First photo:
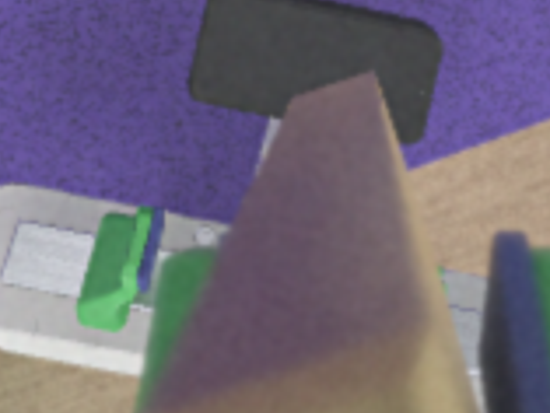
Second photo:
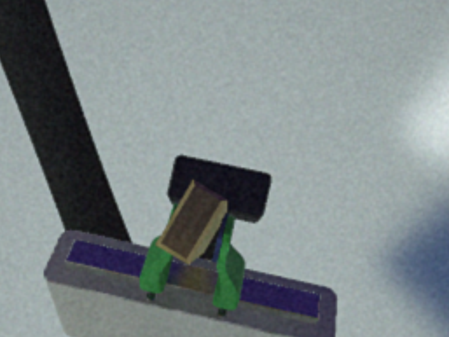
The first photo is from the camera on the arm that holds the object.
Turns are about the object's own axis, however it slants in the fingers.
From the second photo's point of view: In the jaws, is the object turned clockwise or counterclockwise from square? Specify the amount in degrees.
18° clockwise
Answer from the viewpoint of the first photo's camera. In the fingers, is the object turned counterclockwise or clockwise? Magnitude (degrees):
18° counterclockwise
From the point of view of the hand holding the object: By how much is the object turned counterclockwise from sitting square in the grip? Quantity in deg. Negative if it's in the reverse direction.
18
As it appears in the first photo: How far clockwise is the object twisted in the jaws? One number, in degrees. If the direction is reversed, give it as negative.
-18
